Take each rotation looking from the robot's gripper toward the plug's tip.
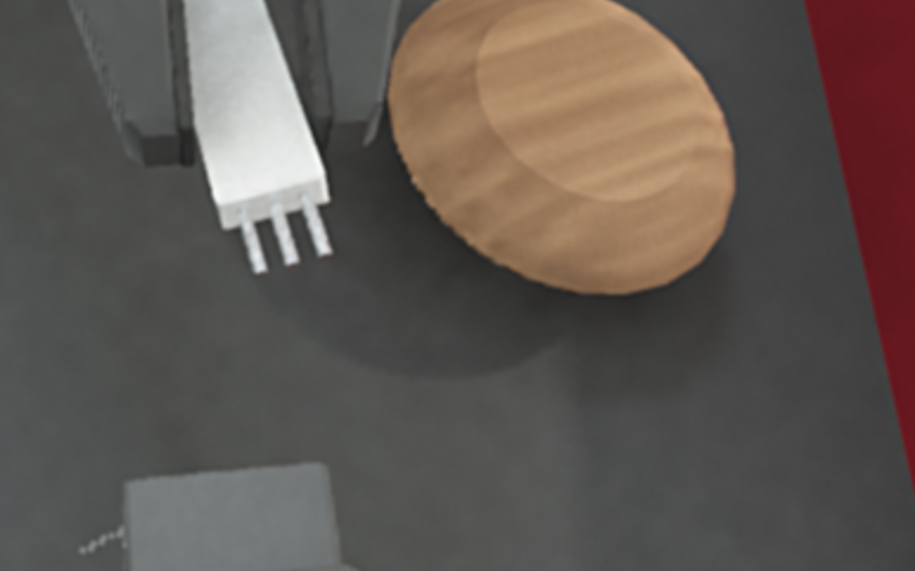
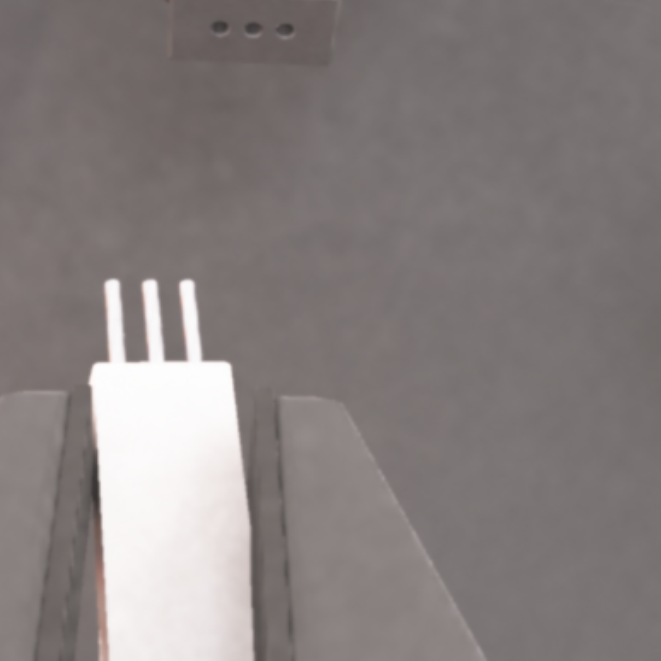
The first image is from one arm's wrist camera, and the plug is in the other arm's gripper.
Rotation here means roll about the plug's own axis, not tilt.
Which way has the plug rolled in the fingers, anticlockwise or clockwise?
clockwise

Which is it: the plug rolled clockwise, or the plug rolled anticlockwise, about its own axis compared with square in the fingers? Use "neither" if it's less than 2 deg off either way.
clockwise
